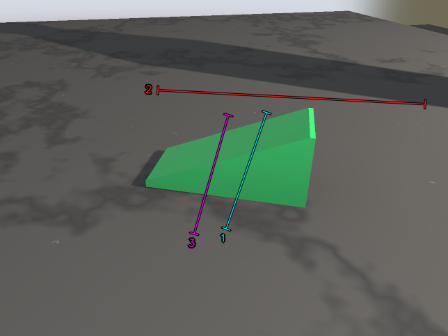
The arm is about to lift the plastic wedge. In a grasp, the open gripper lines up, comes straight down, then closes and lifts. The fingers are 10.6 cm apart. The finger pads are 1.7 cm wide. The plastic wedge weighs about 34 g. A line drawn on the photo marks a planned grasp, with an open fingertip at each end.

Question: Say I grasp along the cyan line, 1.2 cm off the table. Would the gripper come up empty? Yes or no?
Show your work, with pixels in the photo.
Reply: Open fingertips: [226, 228] and [266, 112]
Way in: clear.
The fingers overlap it by 1.3 cm from their tips.
Width at the pads: 3.2 cm
Once gripped, the pads press on it head-on.
Weight: about 34 g
Center of mass: [250, 159], 0.1 cm horizontally from the middle of where it's gripped
The pads can hold that.
Answer: No
